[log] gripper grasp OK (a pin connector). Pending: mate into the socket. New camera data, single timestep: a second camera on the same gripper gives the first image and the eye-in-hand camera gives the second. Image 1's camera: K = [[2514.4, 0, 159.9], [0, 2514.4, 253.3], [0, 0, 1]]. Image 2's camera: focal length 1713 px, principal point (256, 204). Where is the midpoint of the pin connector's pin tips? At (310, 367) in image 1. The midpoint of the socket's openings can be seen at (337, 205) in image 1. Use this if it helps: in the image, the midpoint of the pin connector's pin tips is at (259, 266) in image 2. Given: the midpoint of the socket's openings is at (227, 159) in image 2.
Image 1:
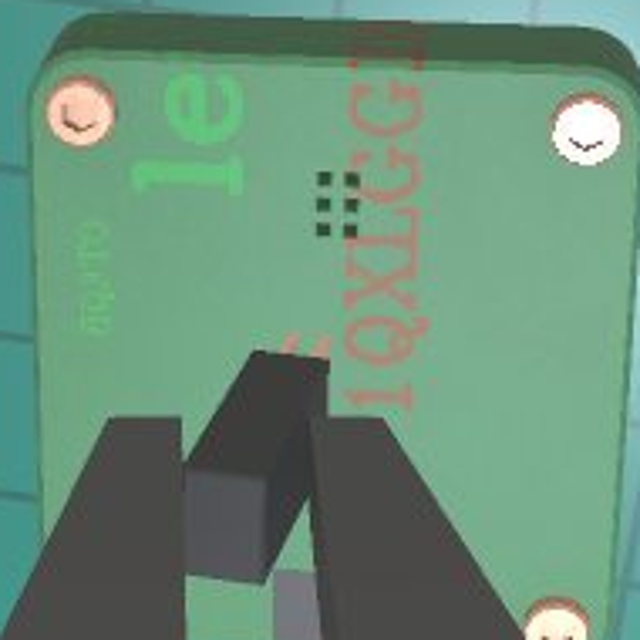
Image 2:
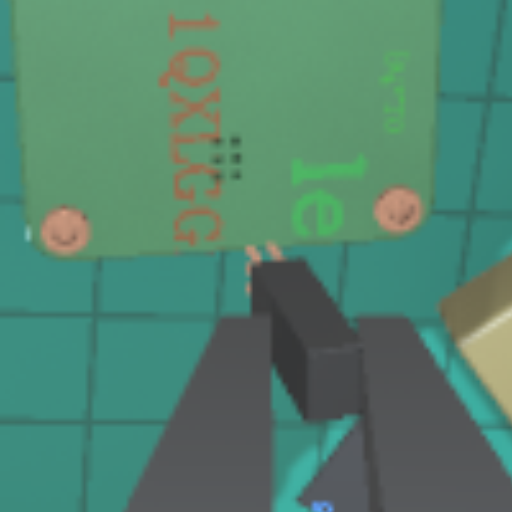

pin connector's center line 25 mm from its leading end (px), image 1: (233, 507)
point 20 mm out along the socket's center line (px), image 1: (322, 291)
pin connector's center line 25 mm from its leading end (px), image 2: (325, 370)
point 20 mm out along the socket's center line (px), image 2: (245, 220)
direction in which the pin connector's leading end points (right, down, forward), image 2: [-0.27, -0.41, 0.87]
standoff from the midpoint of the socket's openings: 34.1 mm
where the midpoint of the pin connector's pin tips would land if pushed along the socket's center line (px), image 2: (226, 155)
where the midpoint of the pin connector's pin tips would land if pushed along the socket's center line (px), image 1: (338, 211)
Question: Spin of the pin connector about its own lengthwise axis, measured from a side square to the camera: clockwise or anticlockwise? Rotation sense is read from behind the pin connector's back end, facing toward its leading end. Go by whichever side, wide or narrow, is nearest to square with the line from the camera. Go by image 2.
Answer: clockwise
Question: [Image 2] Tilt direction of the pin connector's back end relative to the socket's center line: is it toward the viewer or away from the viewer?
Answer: away
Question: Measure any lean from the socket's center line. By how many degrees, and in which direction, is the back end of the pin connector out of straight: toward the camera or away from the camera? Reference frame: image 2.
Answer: 3°, away from the camera
